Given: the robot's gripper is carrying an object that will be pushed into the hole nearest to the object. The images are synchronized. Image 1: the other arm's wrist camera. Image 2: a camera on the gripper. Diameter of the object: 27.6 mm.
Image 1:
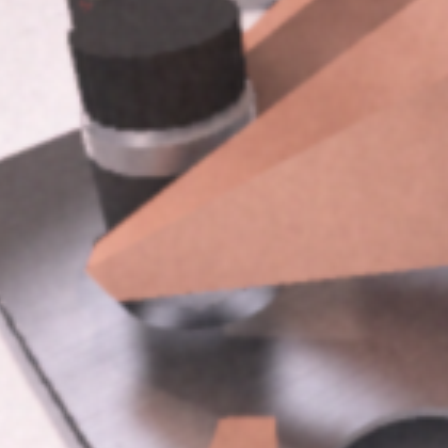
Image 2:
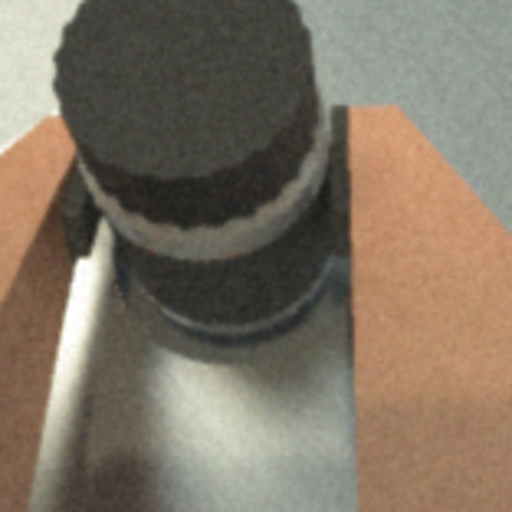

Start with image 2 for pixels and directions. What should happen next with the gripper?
It's lined up and straight, so push it straight in.
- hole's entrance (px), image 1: (200, 266)
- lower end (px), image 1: (193, 265)
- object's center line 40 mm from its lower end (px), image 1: (159, 63)
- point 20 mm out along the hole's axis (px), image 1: (184, 173)
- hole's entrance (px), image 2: (232, 249)
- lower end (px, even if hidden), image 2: (233, 240)
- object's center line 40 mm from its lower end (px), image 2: (190, 95)
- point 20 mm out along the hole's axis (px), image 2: (213, 187)
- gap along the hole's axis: 0.2 mm
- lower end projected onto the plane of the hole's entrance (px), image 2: (233, 241)
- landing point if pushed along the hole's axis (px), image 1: (193, 266)
